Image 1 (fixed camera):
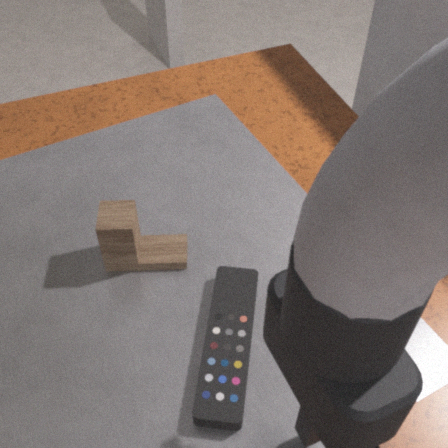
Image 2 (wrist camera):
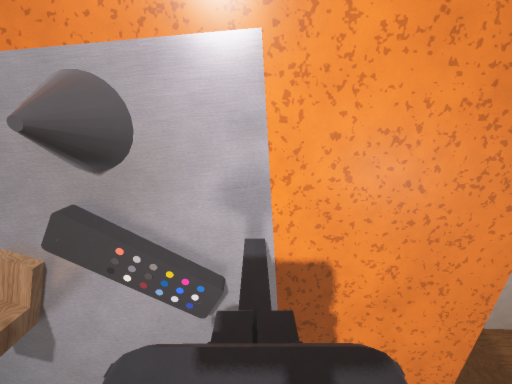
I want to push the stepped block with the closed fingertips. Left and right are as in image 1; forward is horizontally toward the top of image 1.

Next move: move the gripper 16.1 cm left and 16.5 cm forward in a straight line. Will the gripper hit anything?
Yes
